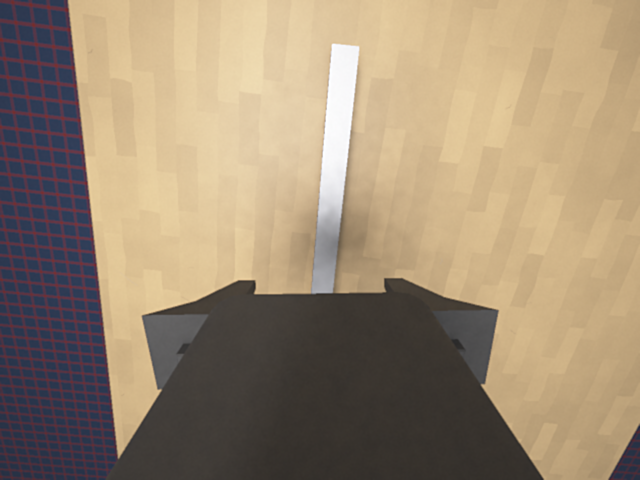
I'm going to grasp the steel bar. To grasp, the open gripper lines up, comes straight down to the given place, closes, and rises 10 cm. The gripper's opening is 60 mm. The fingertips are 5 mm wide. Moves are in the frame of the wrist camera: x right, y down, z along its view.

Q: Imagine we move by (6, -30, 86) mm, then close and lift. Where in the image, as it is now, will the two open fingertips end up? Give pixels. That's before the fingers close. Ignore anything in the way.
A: (288, 227) and (368, 225)

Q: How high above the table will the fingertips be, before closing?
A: 13 mm

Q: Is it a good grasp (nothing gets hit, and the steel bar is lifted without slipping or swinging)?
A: Yes.
